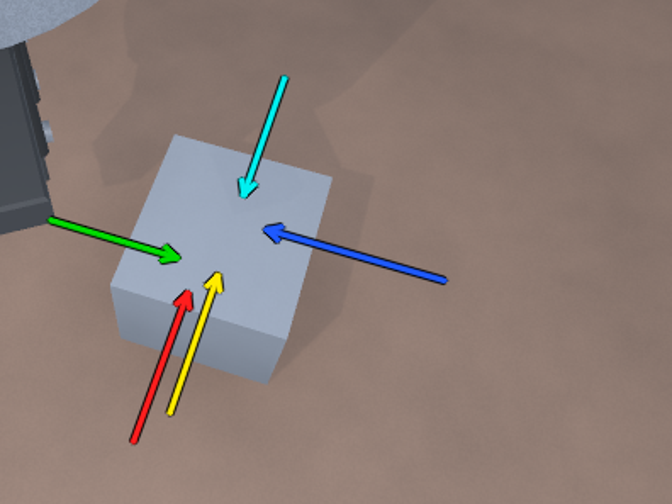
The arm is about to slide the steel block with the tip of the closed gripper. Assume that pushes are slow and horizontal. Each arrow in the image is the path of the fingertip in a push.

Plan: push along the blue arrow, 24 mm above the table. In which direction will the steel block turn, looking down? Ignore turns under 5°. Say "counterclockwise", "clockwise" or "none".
counterclockwise
